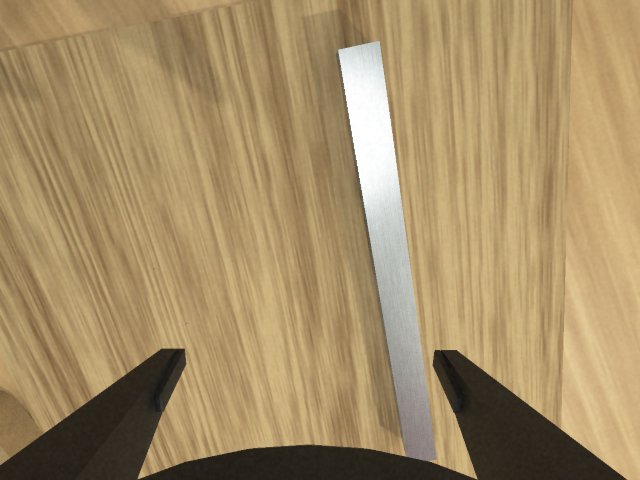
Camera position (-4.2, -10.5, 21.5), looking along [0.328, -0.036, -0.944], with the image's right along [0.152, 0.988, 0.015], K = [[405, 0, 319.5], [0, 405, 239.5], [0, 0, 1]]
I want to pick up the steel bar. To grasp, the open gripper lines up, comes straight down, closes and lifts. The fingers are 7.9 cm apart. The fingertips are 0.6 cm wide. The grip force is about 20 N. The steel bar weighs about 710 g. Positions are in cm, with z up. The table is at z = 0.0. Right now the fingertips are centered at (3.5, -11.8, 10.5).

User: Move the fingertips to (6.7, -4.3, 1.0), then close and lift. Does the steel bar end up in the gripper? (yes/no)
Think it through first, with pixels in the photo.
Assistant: Open fingertips: (383, 284) and (523, 285)
Their height above the table: 1.0 cm
Way in: a finger hits the steel bar at (385, 296).
Answer: no

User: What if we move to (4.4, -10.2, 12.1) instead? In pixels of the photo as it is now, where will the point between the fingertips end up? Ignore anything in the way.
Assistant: (369, 408)

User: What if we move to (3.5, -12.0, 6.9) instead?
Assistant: (307, 304)
